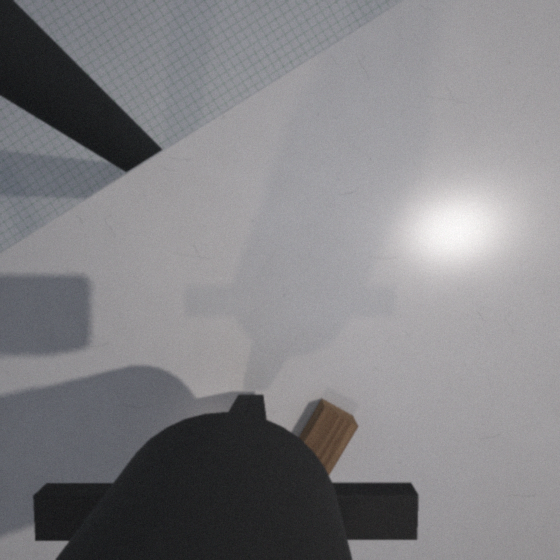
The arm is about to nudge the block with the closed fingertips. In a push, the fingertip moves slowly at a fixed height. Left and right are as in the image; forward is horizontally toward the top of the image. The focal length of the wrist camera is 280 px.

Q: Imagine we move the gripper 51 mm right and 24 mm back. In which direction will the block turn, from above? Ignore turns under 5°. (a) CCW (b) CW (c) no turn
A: b
